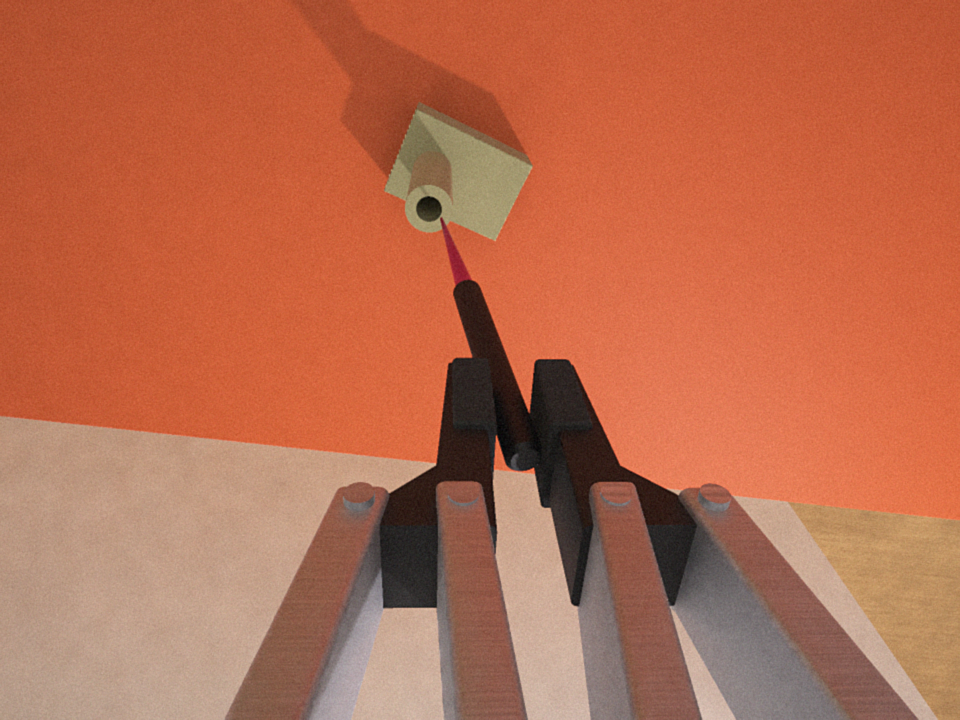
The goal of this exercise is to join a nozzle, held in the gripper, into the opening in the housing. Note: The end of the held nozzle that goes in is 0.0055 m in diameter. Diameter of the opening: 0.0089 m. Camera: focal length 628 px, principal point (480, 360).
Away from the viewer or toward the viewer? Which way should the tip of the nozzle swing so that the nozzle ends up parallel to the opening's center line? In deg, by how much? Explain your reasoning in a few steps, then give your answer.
If it were straight, the nozzle would be seen about 17° from end-on
It's seen about 24° from end-on
Its tail end leans 24 - 17 = 7° away from the viewer, so its tip points toward the viewer
Answer: away, 7°
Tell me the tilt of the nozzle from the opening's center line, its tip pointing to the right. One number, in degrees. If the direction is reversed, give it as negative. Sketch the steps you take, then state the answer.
Tip at (441, 218)
50 mm back along its center line: (466, 291)
If it were straight, that would be at (439, 273)
The difference has a component of 28.3 px to the right
At about 3.69 px/mm, that's 28.3 / 3.69 = 7.7 mm
Its tail end leans asin(7.7 / 50) = 9° that way, so its tip points to the left
Answer: -9
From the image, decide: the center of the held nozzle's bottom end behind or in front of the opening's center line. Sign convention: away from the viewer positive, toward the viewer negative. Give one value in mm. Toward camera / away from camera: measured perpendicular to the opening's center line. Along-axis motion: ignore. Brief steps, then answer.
Tip at (441, 218), opening at (429, 209)
Gap along the axis ≈ 4.3 mm
Pushed straight in, it lands at (441, 215)
Its miss has a component of 4.9 px away from the viewer
Scale that way ≈ 2.88 px/mm
Offset = 4.9 / 2.88 = 1.7 mm
Answer: 1.7
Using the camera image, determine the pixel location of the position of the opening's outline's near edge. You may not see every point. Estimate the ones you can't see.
(429, 196)
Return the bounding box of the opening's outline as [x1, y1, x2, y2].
[415, 196, 442, 221]
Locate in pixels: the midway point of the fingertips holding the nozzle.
(508, 398)
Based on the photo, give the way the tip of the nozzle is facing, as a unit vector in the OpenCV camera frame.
[-0.19, -0.58, 0.79]
